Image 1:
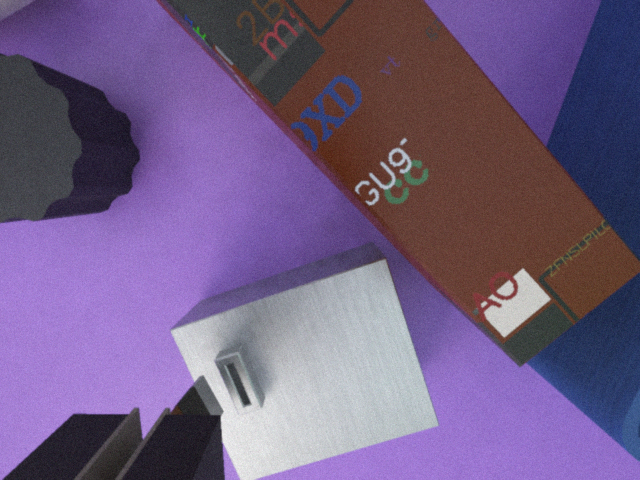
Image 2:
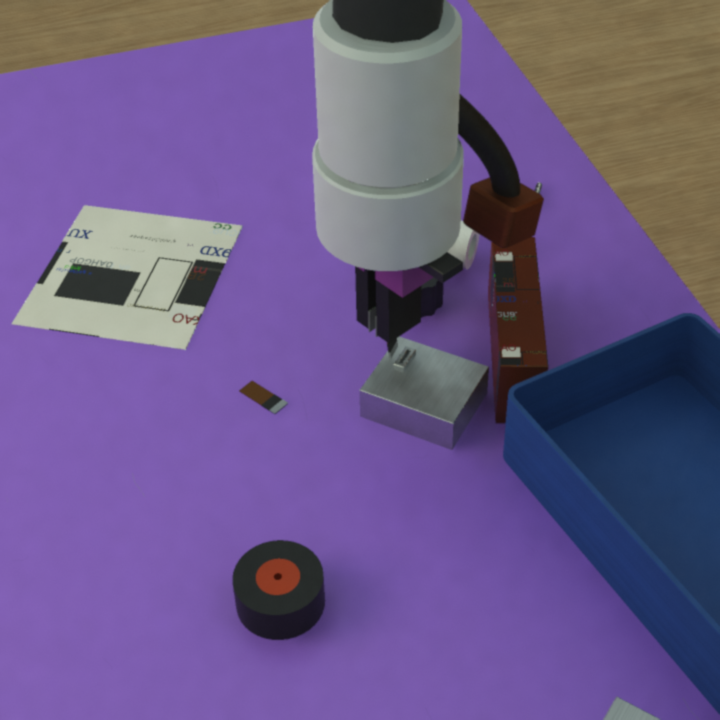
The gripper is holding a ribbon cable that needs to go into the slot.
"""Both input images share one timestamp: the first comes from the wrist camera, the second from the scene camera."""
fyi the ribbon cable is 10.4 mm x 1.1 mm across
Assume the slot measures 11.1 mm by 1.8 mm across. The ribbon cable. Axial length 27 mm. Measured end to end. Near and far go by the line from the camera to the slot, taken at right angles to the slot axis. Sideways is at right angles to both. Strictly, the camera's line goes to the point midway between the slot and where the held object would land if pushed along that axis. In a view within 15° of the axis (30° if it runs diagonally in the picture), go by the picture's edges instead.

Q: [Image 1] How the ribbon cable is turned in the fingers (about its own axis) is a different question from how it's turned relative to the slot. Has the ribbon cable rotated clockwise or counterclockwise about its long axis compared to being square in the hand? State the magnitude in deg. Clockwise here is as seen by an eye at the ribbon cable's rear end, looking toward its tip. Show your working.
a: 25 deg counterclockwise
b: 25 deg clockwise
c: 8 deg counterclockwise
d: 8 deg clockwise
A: Across its tip, its midline runs from [201, 375] to [222, 412]
Square in the fingers, that would run from [210, 374] to [213, 412]
So it's rolled about 25° counterclockwise
Final answer: a

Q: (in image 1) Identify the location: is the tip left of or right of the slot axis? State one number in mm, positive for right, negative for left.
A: -4.7

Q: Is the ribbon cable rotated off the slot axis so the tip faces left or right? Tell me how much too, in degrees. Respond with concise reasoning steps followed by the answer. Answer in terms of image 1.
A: Tip at [211, 393]
10 mm back along its center line: [188, 426]
If it were straight, that would be at [195, 425]
The difference has a component of 5.4 px left
At about 4.97 px/mm, that's 5.4 / 4.97 = 1.1 mm
Its rear end leans asin(1.1 / 10) = 6° that way, so its tip points right
Final answer: 6 deg right

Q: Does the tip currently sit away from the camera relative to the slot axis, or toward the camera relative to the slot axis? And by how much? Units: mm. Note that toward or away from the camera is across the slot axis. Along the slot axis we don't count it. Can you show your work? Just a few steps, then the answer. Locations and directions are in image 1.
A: Image 1: tip at [211, 393], slot at [238, 385]
Image 2: tip at [393, 352], slot at [404, 356]
Let g be the gap along the axis, d the offset away from image 1's camera, and s the offset to the right in image 1
s ≈ -4.7 mm
In image 1 it looks 3.6 mm out along the axis: 0.59 g + 0.8 d + 0.04 s = 3.6
In image 2 it looks 2.3 mm out along the axis: 0.72 g - 0.23 d - 0.66 s = 2.3
Solving: g = 0.3 mm, d = 4.5 mm
Final answer: 4.5 mm away

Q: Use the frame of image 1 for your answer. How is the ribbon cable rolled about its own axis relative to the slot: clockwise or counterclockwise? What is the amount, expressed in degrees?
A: 5 deg counterclockwise

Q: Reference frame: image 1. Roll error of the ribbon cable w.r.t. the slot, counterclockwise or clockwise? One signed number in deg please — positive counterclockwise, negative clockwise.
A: 5

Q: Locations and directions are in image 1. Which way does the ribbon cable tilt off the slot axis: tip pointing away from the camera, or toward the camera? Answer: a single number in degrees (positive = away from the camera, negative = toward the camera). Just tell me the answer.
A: -6

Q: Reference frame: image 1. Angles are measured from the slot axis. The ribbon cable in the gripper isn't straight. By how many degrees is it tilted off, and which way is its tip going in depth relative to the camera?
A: 6°, tip toward the camera
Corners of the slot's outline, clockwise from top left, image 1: [225, 366], [232, 363], [250, 404], [243, 406]
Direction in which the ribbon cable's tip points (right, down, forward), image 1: [0.16, -0.24, 0.96]
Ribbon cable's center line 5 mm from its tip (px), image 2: [392, 344]
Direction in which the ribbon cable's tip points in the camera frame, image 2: [0.16, 0.75, 0.64]
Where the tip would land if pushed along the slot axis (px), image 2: [393, 352]
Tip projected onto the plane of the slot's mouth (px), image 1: [212, 393]
